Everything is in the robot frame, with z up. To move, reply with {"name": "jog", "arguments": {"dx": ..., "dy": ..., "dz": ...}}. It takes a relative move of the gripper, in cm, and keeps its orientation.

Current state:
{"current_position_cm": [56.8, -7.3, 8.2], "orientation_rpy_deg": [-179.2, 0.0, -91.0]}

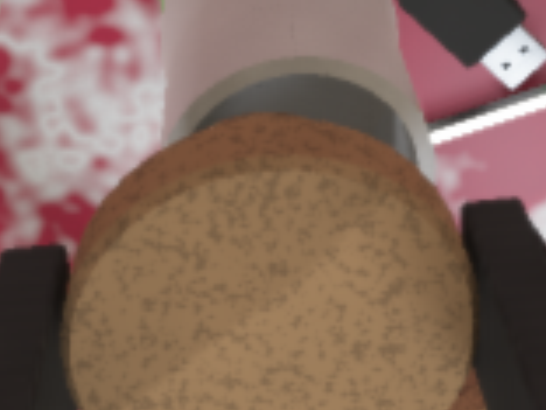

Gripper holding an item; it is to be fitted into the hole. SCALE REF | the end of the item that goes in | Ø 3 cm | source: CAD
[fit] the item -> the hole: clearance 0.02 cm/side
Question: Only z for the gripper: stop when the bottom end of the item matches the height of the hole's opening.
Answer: {"name": "jog", "arguments": {"dx": 0.0, "dy": 0.0, "dz": -0.4}}
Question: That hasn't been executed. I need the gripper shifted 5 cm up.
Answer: {"name": "jog", "arguments": {"dx": 0.0, "dy": 0.0, "dz": 5.0}}
